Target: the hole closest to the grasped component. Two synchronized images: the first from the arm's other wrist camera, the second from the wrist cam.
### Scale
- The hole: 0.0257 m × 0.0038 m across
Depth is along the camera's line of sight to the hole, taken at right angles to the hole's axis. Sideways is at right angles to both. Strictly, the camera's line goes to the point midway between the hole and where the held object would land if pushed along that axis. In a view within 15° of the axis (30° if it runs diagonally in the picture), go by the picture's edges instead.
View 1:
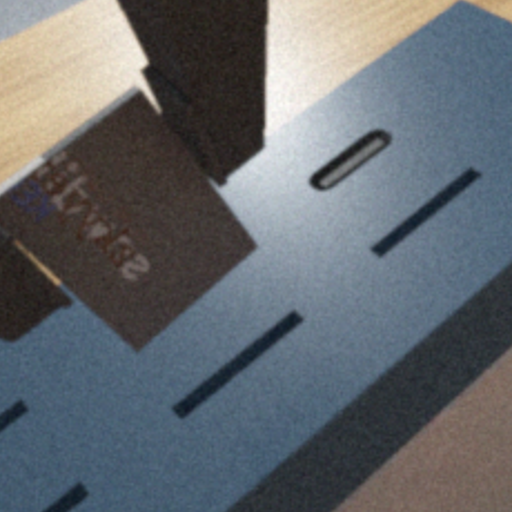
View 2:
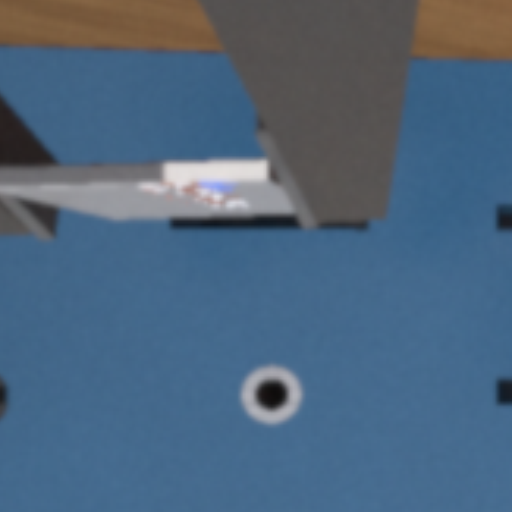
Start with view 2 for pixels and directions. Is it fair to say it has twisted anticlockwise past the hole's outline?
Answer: Yes

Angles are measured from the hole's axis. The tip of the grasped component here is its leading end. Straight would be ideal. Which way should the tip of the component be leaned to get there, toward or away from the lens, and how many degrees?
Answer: Toward the lens, 2°

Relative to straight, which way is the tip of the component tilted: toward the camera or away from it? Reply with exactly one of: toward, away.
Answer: away

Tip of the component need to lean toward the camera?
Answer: Yes

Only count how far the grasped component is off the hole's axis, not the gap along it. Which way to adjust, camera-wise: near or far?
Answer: Near.

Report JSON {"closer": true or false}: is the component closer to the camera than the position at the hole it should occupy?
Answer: {"closer": false}

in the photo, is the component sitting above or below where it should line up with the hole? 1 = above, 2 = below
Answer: 2
